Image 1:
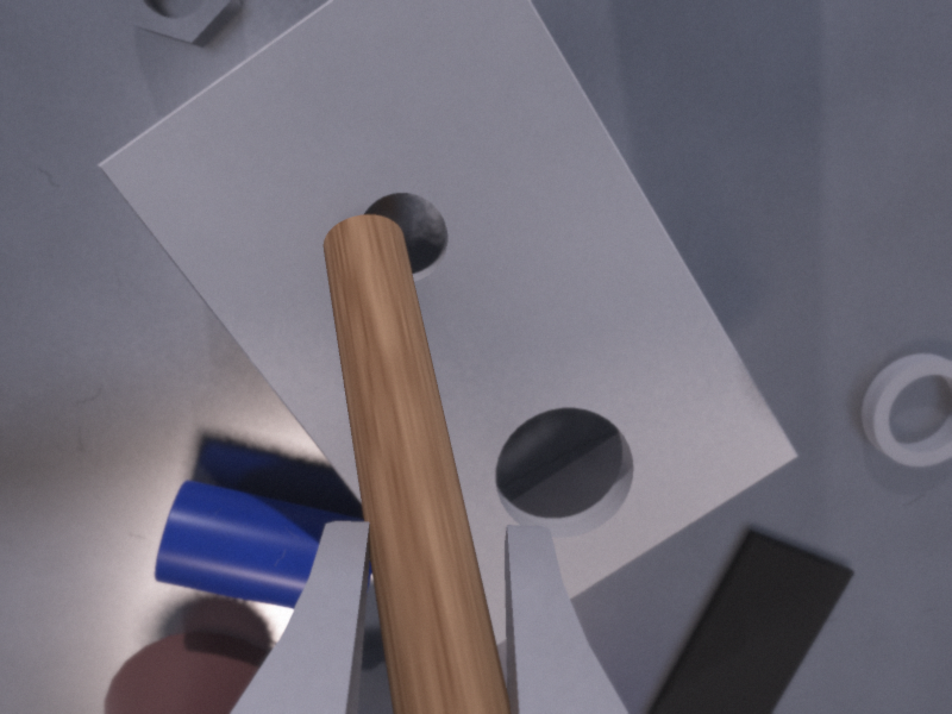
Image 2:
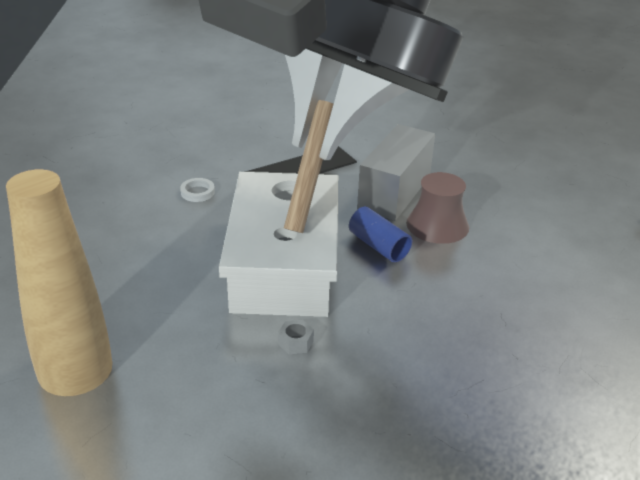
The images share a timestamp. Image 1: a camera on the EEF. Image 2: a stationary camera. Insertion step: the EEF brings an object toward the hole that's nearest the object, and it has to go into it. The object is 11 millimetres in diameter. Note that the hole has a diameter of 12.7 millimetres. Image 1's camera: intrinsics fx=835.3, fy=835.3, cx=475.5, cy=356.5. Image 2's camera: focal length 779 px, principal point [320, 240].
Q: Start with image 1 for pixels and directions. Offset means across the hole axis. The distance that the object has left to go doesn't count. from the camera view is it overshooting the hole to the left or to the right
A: to the left
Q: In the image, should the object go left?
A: No
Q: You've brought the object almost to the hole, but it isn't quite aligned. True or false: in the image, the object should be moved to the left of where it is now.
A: False
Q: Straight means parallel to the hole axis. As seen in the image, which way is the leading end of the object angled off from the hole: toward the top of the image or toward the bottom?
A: top
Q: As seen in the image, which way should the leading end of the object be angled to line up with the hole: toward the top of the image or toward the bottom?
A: bottom
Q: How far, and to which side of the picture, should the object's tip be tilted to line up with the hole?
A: 9° to the right
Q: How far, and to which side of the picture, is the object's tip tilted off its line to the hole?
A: 9° to the left
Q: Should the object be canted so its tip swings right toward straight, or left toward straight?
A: Right
